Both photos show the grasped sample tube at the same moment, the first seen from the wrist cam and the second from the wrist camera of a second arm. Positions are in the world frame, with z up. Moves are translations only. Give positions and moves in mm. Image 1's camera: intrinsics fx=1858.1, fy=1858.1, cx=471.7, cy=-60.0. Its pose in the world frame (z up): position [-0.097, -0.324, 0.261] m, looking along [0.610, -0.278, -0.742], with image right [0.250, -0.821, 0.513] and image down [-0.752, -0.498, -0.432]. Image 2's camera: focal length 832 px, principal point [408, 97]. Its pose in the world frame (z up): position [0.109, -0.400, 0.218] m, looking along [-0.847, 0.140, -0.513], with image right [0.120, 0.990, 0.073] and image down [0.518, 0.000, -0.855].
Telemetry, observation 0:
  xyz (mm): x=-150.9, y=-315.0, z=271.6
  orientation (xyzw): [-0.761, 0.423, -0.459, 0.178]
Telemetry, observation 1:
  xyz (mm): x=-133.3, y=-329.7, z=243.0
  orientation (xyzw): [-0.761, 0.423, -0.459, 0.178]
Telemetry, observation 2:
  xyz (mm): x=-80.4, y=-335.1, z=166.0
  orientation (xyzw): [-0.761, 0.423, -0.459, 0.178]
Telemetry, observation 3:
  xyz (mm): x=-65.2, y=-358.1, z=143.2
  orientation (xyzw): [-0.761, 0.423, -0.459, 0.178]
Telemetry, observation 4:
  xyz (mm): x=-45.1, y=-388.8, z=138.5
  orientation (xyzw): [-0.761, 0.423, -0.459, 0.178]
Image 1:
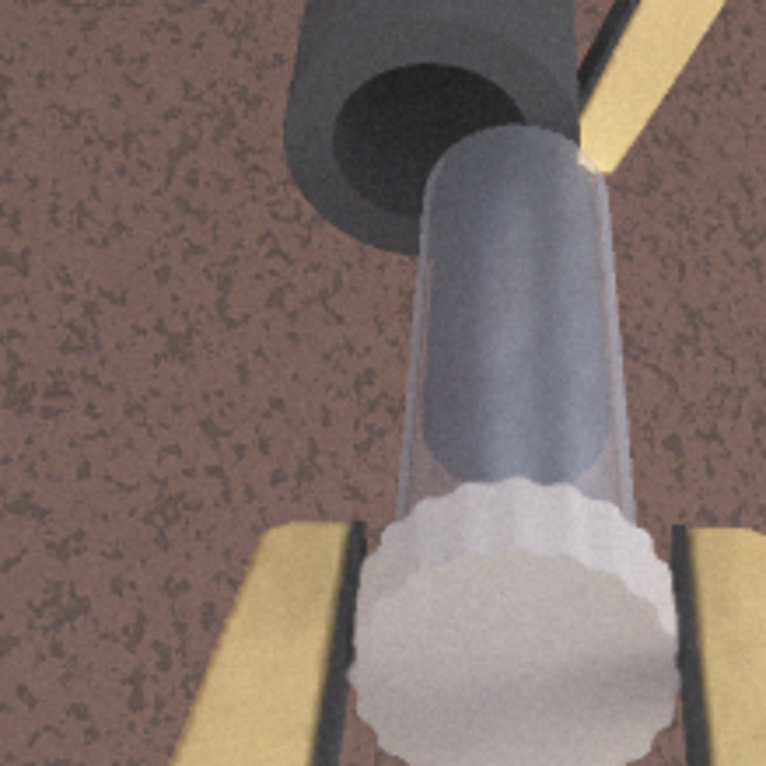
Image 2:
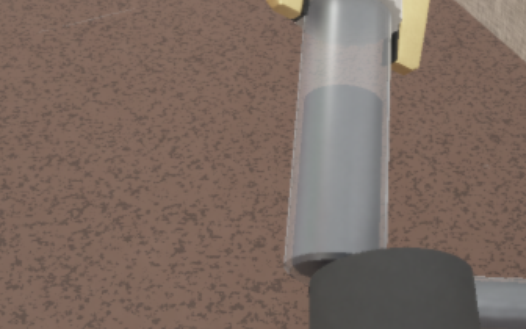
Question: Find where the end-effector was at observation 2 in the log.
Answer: x=-80.4, y=-335.1, z=166.0
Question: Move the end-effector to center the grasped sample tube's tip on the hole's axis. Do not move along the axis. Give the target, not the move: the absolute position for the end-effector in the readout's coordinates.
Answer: x=-45.2, y=-378.7, z=138.2
